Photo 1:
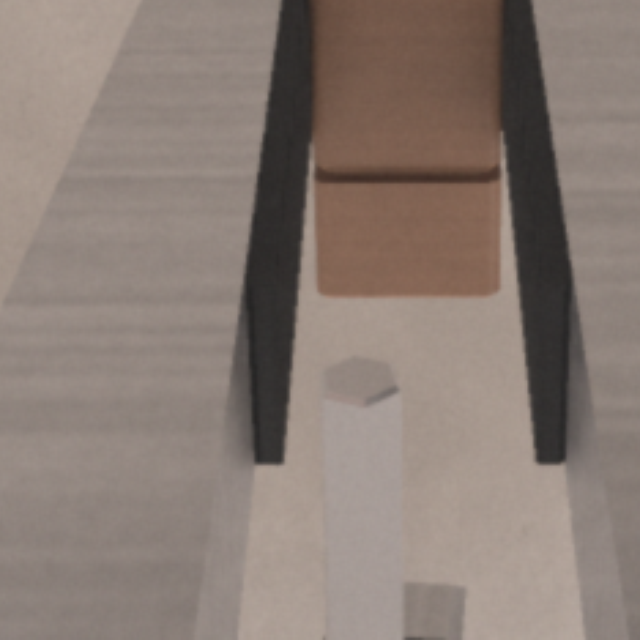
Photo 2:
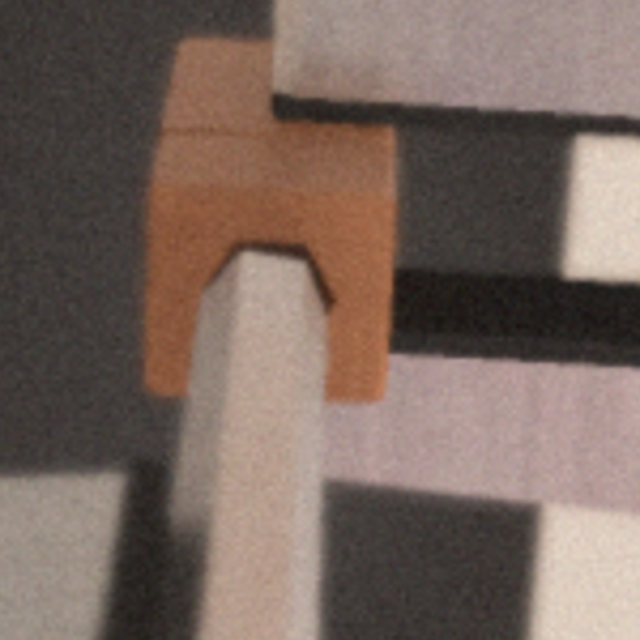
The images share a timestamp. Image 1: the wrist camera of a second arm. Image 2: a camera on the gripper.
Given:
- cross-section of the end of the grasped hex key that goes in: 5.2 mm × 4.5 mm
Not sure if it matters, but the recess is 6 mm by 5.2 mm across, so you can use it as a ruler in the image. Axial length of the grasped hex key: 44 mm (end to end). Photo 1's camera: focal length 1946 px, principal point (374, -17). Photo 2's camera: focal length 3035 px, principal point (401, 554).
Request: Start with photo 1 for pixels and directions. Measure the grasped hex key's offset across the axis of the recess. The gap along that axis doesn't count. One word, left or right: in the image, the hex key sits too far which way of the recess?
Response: left
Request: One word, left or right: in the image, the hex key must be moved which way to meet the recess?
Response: right
